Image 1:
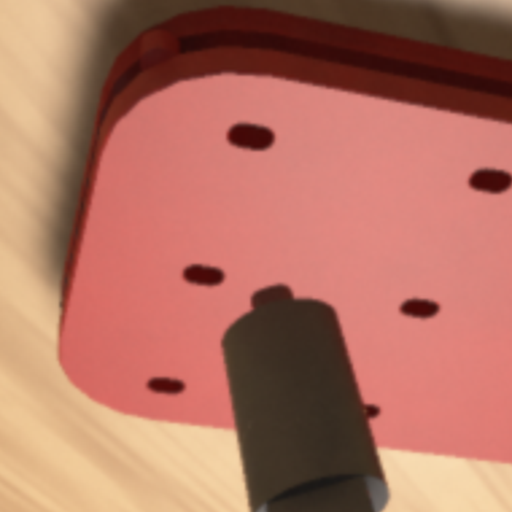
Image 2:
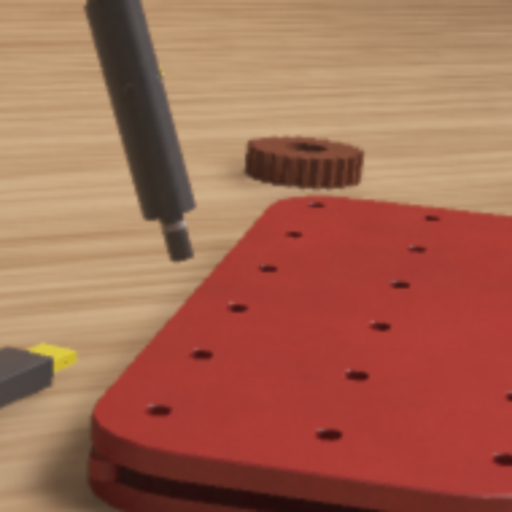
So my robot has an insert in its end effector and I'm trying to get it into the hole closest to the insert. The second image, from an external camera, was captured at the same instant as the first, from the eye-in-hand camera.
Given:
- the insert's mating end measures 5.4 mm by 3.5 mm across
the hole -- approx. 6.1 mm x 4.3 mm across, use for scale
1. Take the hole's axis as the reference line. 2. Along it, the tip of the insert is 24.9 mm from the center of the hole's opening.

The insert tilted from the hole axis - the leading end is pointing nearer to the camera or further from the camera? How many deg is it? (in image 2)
4 degrees nearer
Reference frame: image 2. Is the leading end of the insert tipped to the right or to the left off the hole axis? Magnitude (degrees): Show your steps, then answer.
Leading end at (182, 258)
30 mm back along its center line: (130, 70)
If it were straight, that would be at (197, 64)
The difference has a component of 66.4 px to the left
At about 6.51 px/mm, that's 66.4 / 6.51 = 10.2 mm
Its tail end leans asin(10.2 / 30) = 20° that way, so its leading end points to the right
So: 20 degrees right
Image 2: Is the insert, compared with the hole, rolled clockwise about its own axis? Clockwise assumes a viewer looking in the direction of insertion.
No
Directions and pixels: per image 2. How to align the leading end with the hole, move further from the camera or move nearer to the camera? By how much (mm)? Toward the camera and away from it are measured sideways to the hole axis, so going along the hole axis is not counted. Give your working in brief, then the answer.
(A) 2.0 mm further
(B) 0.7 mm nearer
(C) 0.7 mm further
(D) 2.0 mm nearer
Image 2: leading end at (182, 258), hole at (157, 410)
Image 1: leading end at (271, 297), hole at (250, 137)
Let g be the gap along the axis, d the offset away from image 2's camera, and s the offset to the right in image 2
s ≈ 2.1 mm
In image 2 it looks 24.3 mm out along the axis: 0.95 g + 0.32 d = 24.3
In image 1 it looks 1.9 mm across the axis (right is positive): 1.0 d - 0.07 s = 1.9
Solving: g = 24.9 mm, d = 2.0 mm
So: D
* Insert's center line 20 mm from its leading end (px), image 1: (293, 390)
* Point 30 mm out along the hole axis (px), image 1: (257, 319)
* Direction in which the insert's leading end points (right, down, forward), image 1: [-0.16, -0.63, 0.76]
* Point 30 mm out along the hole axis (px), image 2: (171, 229)
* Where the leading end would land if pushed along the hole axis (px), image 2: (170, 407)
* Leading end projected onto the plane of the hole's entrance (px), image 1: (265, 149)
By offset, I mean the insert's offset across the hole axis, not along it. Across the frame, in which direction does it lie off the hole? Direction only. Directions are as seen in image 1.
right
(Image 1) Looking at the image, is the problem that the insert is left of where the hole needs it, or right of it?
It's right of it.
